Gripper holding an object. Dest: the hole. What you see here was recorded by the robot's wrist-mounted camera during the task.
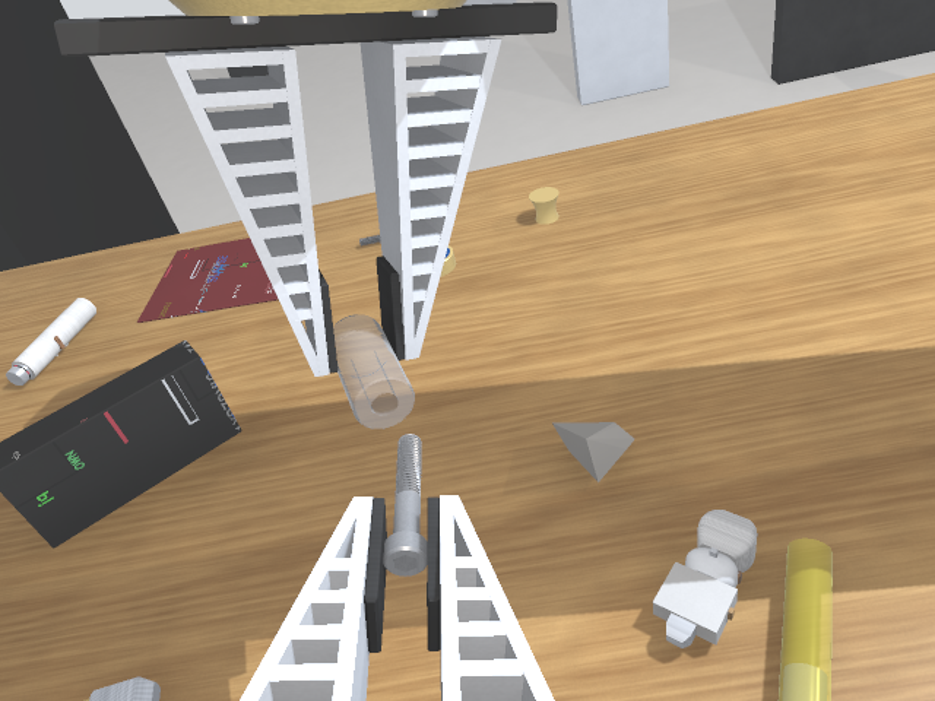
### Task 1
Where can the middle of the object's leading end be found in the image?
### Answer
(409, 442)
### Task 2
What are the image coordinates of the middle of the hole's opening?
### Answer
(384, 404)
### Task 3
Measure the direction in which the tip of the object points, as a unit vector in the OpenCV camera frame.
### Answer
[-0.04, -0.55, 0.83]
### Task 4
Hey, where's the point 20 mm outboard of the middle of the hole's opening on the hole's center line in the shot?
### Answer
(411, 462)
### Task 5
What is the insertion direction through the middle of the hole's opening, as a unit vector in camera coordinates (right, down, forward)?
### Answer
[-0.35, -0.53, 0.77]
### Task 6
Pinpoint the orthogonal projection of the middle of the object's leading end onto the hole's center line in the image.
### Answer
(401, 441)
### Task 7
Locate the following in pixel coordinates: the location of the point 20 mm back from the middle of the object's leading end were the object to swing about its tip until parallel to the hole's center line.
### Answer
(440, 508)
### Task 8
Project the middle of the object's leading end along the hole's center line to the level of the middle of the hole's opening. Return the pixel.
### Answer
(392, 405)
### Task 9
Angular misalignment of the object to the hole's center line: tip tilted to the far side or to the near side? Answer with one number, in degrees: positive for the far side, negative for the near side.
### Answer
6
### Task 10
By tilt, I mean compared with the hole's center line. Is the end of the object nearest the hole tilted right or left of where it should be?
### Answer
right
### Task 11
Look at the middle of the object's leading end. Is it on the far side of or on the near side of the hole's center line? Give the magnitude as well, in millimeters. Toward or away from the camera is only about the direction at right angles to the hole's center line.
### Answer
1.1 mm to the far side
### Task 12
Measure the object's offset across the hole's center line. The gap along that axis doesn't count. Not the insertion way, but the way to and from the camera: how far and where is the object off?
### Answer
1.1 mm too far from the camera
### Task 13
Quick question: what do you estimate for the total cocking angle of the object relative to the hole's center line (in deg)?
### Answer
18
